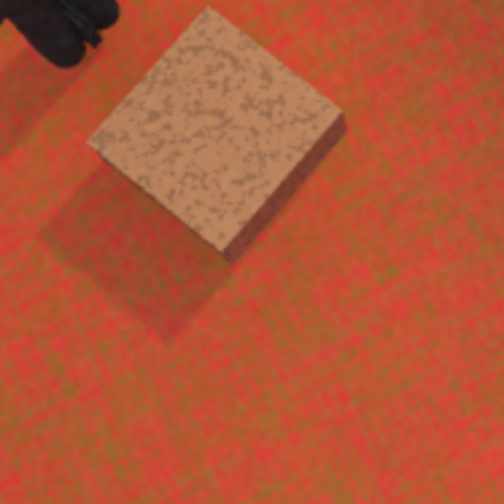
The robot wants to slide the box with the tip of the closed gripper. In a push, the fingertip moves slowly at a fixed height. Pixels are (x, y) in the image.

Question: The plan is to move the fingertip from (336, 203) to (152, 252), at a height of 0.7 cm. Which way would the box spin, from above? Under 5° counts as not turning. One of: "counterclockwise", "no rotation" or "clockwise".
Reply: clockwise
